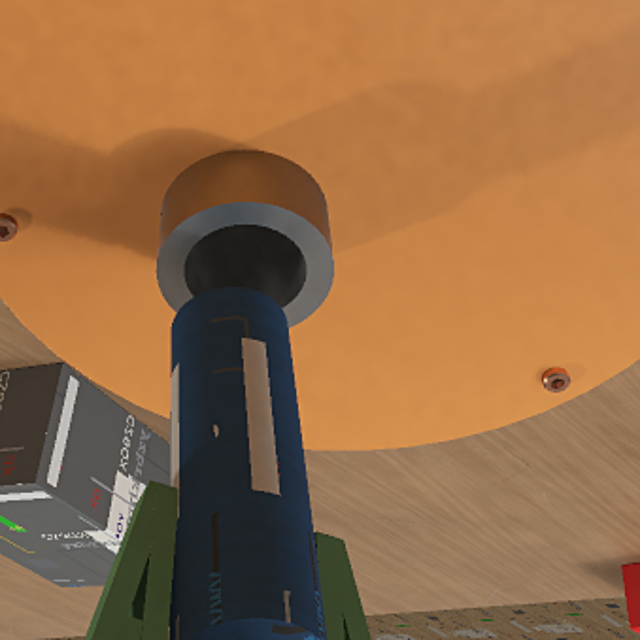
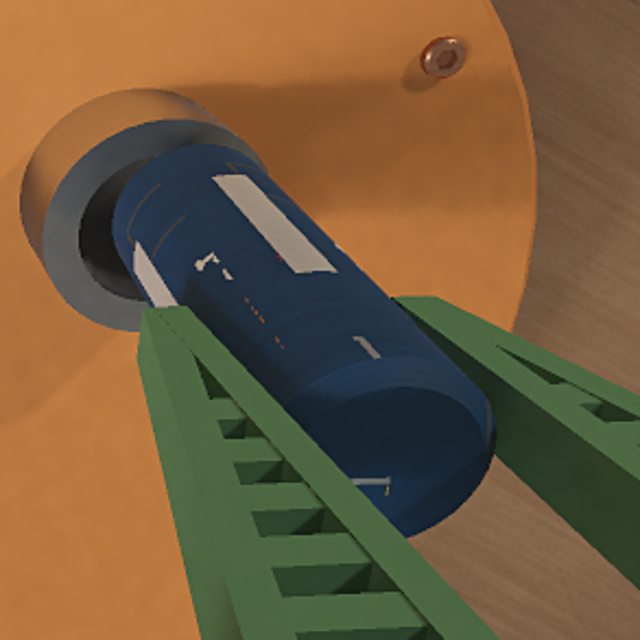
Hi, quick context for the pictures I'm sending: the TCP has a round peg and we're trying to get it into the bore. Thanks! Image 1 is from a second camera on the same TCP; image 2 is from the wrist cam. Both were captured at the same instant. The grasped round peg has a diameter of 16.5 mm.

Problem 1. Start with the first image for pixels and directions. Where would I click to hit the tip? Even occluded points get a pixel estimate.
(229, 322)

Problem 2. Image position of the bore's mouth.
(245, 272)

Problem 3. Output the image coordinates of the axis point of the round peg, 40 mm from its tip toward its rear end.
(246, 615)

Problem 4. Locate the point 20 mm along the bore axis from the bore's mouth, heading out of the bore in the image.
(247, 387)

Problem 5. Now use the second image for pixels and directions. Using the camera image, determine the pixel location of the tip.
(188, 212)

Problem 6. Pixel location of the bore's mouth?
(158, 229)

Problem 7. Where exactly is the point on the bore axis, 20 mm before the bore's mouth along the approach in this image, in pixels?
(225, 309)

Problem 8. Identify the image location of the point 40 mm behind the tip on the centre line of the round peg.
(345, 417)

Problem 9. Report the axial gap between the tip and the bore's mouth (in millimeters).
5.8 mm

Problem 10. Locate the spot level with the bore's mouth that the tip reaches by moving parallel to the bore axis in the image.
(170, 192)

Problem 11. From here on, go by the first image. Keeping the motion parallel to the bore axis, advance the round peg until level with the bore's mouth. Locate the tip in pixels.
(229, 291)

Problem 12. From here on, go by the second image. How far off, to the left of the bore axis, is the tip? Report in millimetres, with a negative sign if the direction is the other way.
-0.6

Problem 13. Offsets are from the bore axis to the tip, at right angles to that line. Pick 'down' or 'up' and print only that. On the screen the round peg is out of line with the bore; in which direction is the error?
up

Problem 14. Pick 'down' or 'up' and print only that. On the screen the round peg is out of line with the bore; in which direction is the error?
up

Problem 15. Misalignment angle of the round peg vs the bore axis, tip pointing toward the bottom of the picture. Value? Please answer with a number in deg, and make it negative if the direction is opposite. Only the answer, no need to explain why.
-1

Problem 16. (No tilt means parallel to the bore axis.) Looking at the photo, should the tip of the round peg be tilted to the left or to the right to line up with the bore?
To the left.

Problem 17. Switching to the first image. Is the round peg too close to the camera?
No.
